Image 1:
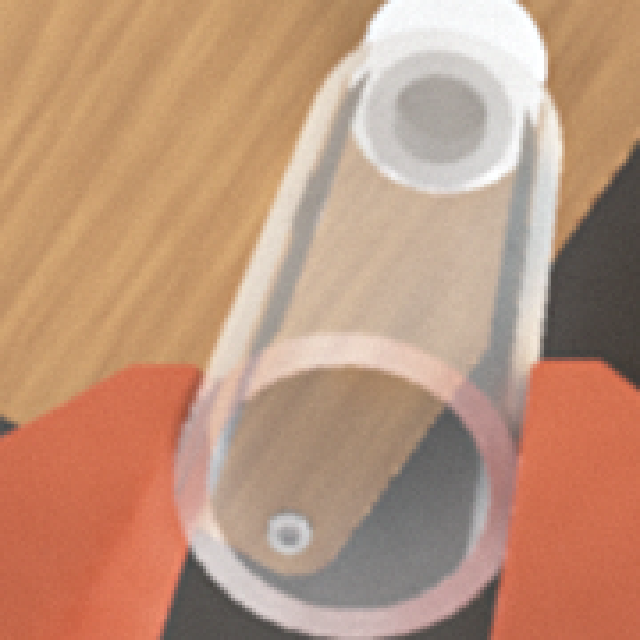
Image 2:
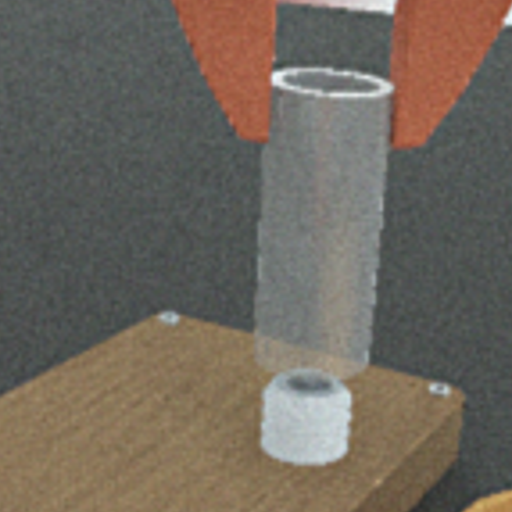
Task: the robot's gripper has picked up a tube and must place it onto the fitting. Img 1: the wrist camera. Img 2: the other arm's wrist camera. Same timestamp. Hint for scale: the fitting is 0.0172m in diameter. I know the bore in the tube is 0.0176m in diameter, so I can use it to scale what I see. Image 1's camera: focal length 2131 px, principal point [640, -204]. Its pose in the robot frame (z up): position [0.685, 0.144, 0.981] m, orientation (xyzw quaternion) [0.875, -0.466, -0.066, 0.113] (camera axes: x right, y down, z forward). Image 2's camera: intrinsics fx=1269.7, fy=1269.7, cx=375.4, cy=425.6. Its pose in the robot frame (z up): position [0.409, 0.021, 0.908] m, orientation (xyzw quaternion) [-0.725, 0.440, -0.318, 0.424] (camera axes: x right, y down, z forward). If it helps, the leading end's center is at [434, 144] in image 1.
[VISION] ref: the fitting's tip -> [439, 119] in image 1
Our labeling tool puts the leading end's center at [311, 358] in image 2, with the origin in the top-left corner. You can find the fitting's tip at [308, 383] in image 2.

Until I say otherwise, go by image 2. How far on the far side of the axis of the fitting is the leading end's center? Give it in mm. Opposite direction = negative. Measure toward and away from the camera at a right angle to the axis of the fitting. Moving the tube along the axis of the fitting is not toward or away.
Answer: 0.0
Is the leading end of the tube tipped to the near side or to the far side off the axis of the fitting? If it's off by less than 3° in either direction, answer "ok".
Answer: ok
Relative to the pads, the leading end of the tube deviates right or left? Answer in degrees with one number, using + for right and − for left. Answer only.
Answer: 0
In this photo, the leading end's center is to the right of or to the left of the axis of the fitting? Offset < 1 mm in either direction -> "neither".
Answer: neither
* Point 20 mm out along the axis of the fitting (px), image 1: [413, 221]
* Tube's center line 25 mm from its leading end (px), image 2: [320, 232]
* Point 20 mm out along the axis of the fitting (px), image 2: [315, 285]
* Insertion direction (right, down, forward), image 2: [-0.09, 0.89, 0.44]
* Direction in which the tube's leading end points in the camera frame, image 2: [-0.09, 0.89, 0.44]
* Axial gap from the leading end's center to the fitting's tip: 5.2 mm
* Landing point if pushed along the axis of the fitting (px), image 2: [309, 383]
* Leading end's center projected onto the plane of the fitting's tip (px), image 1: [440, 119]
